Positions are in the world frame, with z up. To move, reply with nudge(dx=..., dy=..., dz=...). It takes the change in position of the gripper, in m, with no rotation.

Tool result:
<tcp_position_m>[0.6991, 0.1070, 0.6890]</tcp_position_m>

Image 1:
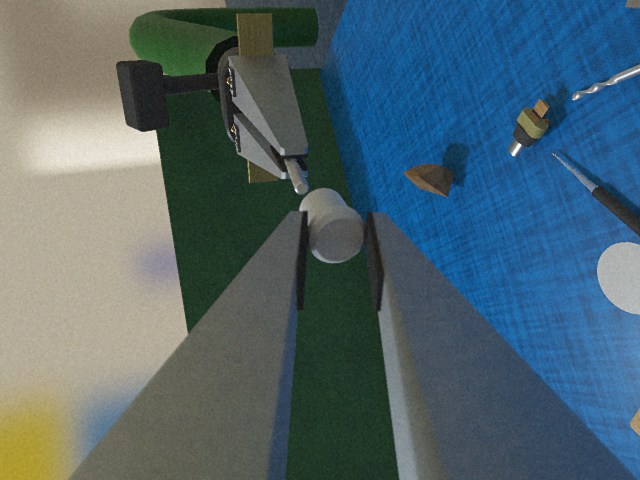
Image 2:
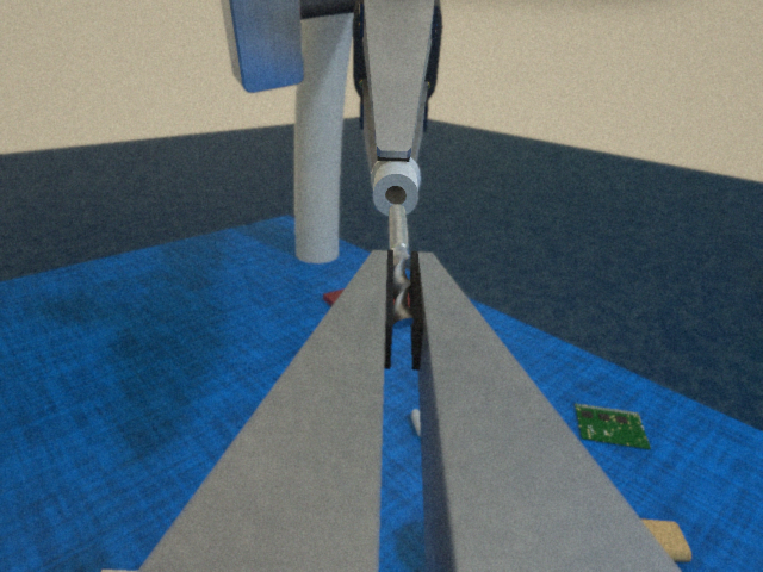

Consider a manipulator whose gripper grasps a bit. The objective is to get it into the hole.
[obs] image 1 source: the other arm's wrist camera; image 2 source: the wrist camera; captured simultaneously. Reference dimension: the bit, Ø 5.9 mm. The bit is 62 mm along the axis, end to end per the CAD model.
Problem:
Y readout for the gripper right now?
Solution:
0.1070 m
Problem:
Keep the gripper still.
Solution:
nudge(dx=0.0000, dy=0.0000, dz=0.0000)
